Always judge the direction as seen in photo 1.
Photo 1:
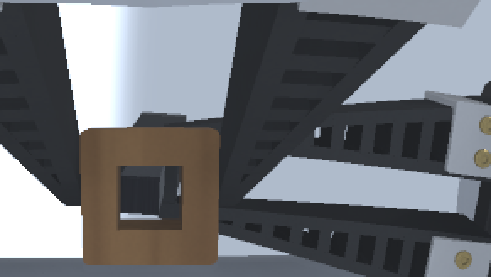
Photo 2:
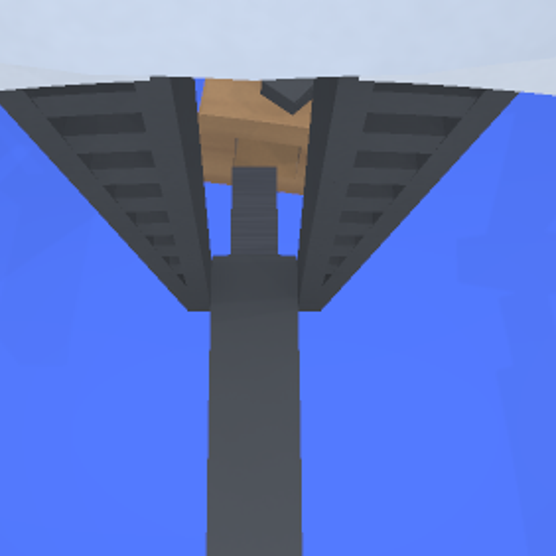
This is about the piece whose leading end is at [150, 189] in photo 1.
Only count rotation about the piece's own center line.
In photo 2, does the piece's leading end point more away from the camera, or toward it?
toward
